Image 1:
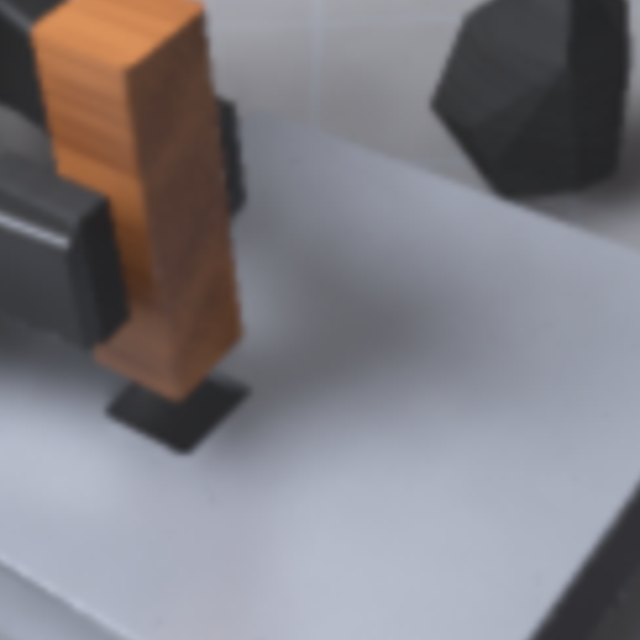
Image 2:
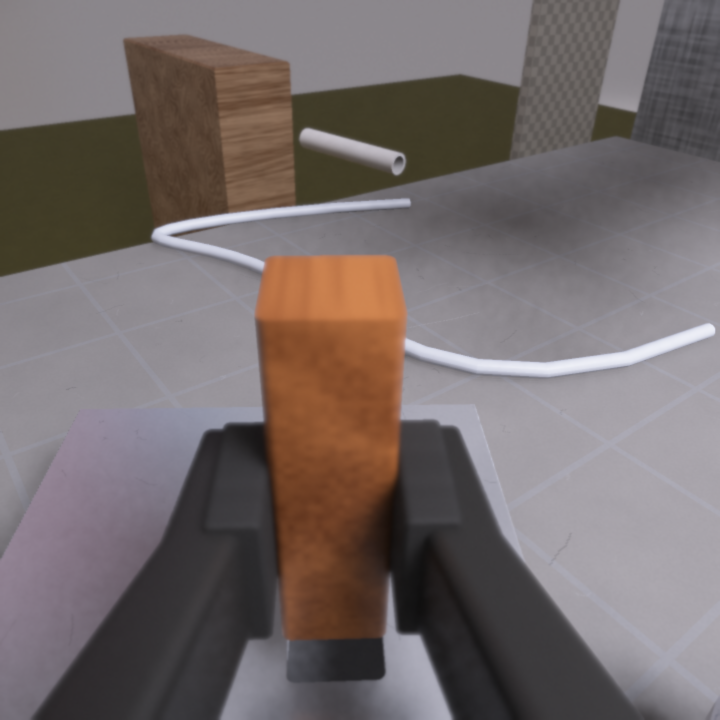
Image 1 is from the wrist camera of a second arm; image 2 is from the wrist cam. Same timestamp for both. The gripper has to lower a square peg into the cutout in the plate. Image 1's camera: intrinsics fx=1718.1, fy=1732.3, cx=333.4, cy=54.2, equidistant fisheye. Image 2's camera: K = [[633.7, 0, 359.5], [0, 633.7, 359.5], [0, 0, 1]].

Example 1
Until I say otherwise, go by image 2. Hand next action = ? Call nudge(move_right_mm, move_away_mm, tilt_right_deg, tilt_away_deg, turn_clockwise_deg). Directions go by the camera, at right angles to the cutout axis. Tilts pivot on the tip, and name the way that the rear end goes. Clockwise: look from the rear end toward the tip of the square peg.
nudge(0.2, -0.1, 0, 0, 0)
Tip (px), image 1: [169, 345]
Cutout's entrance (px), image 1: [177, 401]
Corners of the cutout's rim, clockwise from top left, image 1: [99, 413], [168, 346], [255, 388], [187, 458]
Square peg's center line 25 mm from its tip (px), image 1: [149, 222]
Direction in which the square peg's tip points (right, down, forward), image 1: [0.05, 0.82, 0.57]
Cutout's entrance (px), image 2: [335, 635]
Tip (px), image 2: [334, 593]
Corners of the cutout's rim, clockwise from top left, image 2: [290, 595], [379, 593], [386, 679], [285, 683]
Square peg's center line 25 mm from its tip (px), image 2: [333, 491]
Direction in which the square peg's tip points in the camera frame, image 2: [-0.02, 0.83, 0.55]
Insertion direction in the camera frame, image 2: [-0.02, 0.83, 0.55]
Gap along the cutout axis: 12.2 mm
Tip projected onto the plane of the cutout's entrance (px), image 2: [334, 635]
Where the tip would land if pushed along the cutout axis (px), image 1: [178, 400]
